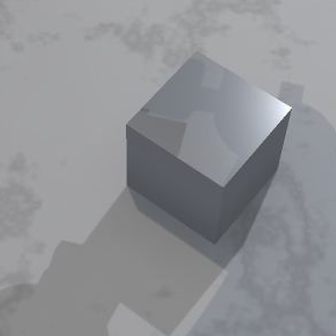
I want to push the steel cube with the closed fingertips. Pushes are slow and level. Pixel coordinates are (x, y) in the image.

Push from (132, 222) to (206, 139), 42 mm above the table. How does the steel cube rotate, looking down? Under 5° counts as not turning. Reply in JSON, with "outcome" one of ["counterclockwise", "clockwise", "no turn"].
{"outcome": "no turn"}
